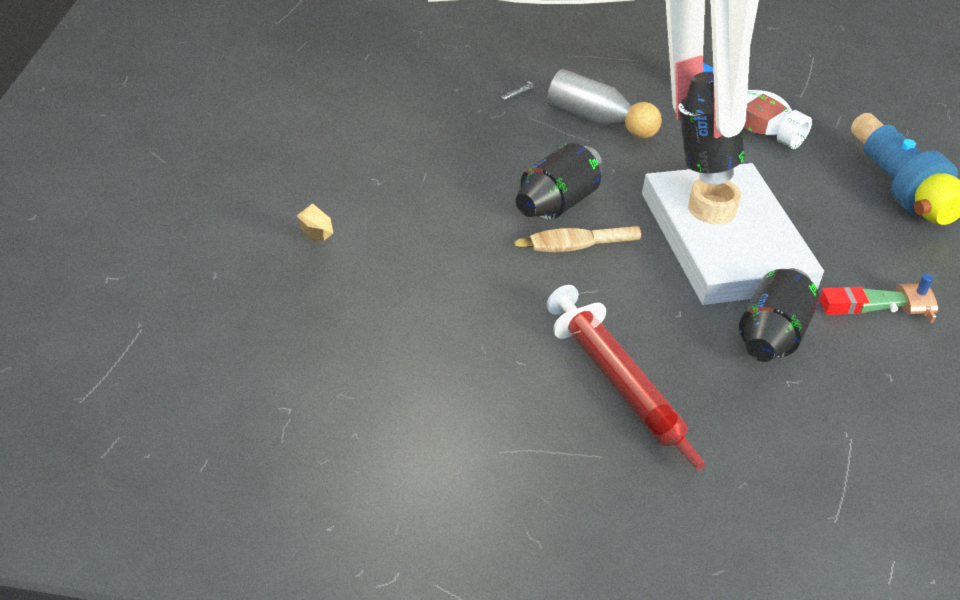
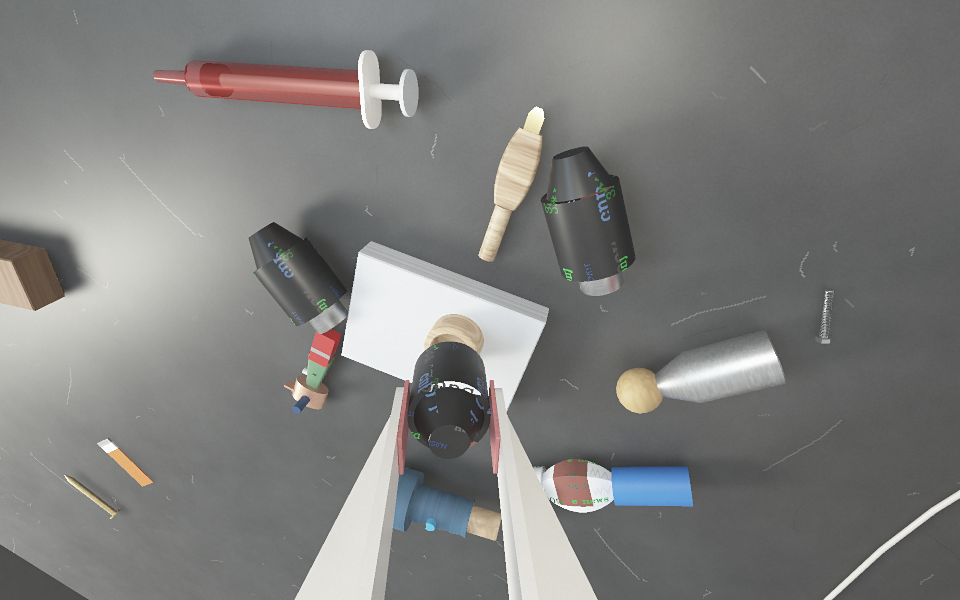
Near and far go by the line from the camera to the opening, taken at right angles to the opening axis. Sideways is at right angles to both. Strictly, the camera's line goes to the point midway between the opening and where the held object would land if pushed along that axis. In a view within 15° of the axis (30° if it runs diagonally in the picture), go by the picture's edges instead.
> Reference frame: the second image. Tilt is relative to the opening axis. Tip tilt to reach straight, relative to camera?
14° toward the camera.
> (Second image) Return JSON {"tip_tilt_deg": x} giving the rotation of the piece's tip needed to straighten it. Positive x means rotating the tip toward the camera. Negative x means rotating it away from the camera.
{"tip_tilt_deg": 14}
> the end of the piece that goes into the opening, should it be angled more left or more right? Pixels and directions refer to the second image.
right
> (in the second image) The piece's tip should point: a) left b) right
b
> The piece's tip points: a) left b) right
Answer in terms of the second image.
a
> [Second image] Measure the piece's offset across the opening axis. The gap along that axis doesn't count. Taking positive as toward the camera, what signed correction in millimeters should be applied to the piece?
-1 mm
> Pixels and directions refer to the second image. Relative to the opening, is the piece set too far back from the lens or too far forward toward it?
Too far forward toward the lens, 1 mm.
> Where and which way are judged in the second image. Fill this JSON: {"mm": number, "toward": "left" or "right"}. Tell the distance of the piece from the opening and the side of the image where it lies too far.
{"mm": 2, "toward": "right"}
